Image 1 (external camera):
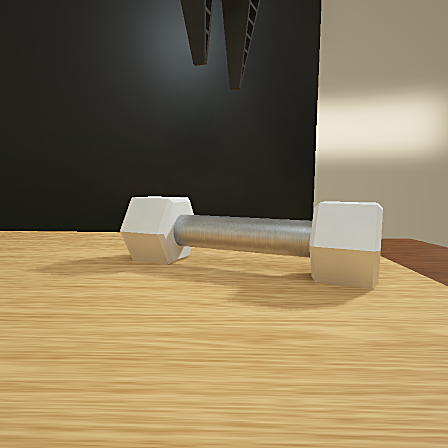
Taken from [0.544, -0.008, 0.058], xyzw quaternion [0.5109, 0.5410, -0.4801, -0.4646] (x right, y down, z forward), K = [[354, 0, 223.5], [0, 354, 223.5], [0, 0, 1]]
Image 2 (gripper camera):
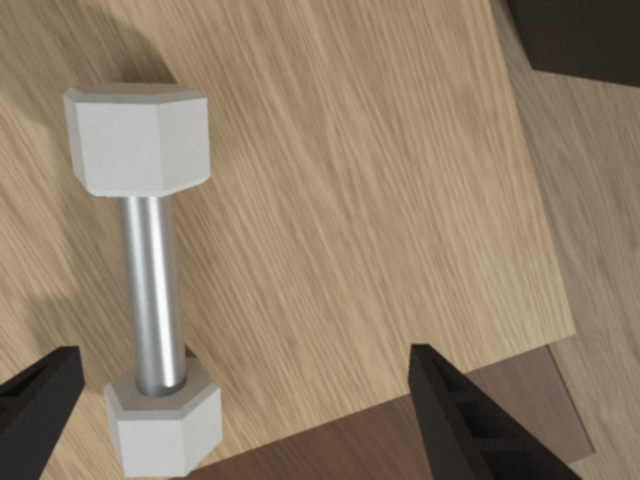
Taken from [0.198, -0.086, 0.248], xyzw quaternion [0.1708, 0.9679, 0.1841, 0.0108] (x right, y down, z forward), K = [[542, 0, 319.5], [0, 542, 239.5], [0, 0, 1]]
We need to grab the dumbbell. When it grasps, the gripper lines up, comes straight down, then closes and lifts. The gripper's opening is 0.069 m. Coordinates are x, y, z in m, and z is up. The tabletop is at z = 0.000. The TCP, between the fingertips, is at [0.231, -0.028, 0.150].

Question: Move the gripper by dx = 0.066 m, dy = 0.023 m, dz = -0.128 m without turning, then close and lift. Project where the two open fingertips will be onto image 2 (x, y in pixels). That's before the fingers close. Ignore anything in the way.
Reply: [78, 287] and [231, 287]

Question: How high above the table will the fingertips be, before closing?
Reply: 0.022 m

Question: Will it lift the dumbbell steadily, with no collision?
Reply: Yes.
